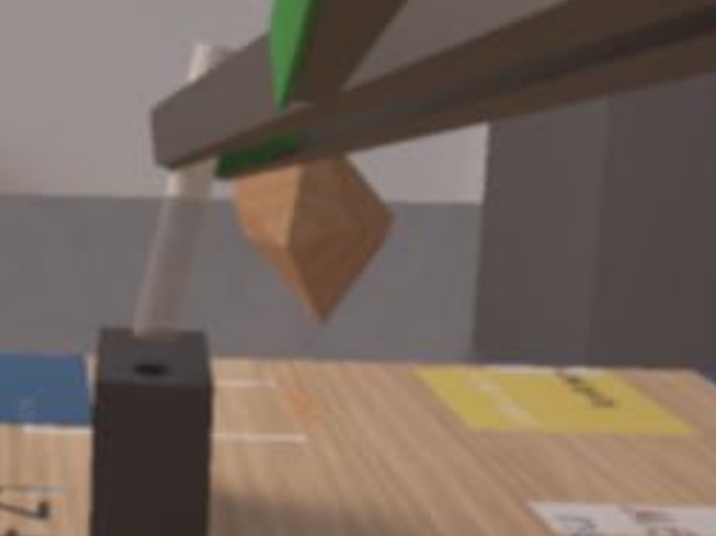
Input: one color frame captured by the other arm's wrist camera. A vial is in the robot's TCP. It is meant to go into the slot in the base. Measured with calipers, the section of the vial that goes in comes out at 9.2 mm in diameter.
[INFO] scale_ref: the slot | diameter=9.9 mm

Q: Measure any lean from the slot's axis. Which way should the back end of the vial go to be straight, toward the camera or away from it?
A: Toward the camera, by 8°.

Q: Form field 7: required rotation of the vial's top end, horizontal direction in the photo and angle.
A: Left, 11°

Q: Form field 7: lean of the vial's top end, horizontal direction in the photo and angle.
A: Right, 11°
